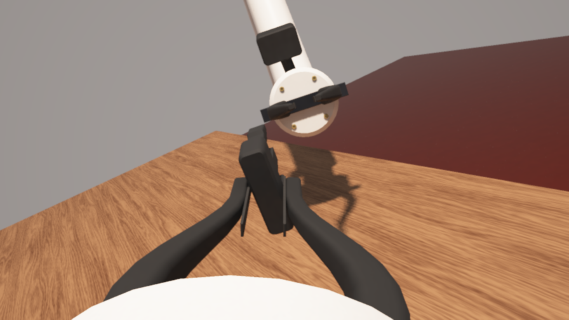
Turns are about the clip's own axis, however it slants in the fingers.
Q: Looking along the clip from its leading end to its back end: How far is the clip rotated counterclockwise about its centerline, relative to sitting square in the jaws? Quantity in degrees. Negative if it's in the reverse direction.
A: -19
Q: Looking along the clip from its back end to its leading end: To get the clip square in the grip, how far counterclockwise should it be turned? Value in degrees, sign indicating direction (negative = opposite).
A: -19
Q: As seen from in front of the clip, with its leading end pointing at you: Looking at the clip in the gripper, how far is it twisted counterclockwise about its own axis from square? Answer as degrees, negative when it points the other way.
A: -19
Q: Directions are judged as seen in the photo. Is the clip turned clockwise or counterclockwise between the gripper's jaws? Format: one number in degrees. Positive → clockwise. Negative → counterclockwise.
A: -19
